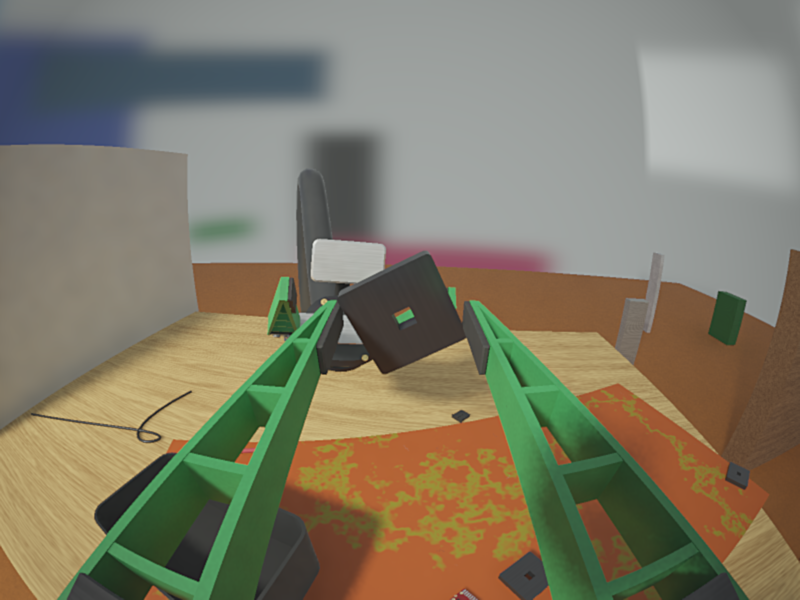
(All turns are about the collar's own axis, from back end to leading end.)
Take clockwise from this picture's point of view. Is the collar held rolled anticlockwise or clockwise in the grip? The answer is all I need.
Anticlockwise
